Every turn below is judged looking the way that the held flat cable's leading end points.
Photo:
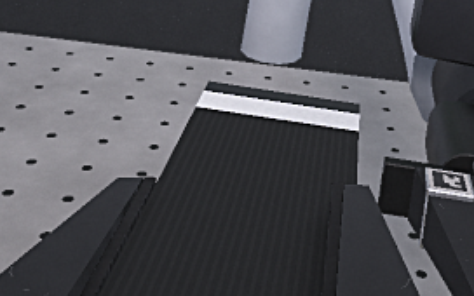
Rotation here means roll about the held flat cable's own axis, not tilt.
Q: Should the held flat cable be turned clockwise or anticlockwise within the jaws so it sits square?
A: Anticlockwise
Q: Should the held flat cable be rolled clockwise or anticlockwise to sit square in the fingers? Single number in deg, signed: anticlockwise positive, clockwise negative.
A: +7
